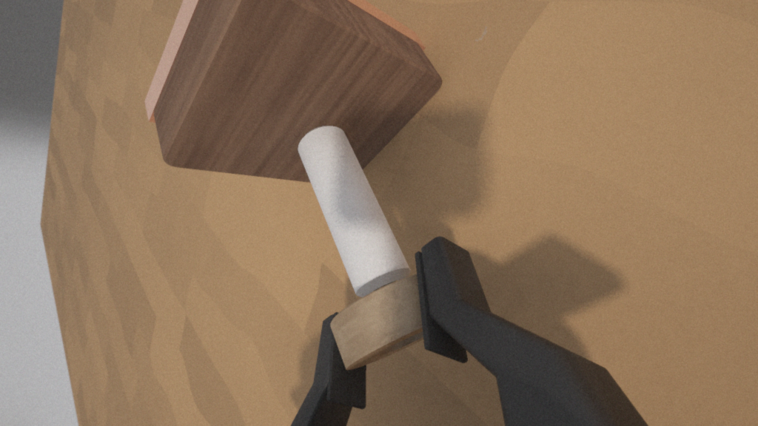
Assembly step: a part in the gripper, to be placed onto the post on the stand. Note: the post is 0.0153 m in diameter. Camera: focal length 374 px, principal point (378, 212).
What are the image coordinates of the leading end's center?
(389, 299)
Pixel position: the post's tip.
(386, 289)
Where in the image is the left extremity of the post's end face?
(366, 298)
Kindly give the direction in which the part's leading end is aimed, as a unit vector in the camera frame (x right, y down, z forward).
[-0.40, -0.83, 0.40]
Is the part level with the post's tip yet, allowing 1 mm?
no
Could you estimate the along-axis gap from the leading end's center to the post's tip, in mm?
3.3
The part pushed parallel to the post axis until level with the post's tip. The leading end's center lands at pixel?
(383, 287)
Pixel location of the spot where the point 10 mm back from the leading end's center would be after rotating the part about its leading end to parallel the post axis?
(406, 339)
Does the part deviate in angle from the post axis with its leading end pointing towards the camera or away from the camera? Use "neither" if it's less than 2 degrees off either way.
neither
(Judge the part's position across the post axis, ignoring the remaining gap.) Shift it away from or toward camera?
Away
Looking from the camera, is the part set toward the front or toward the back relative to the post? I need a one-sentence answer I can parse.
It is set toward the front.
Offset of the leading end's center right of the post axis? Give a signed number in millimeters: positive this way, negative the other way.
-0.4
